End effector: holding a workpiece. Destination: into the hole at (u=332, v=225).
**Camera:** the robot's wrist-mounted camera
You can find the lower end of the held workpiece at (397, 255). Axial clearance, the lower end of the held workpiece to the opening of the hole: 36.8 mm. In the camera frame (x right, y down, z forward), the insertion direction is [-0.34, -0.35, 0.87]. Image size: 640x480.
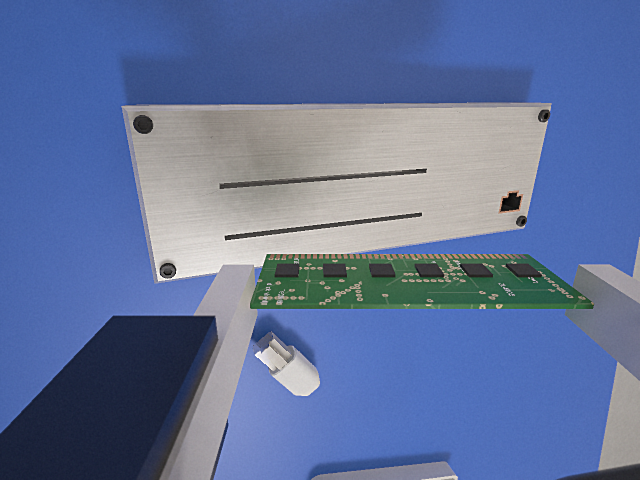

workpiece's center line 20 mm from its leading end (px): (411, 284)
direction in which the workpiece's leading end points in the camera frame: [0.00, -0.36, 0.93]
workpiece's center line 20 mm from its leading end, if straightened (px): (433, 282)
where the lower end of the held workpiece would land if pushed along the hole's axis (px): (351, 222)
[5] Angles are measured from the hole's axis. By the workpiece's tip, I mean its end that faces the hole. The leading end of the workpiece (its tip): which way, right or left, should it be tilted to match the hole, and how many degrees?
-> Left, 19.9°
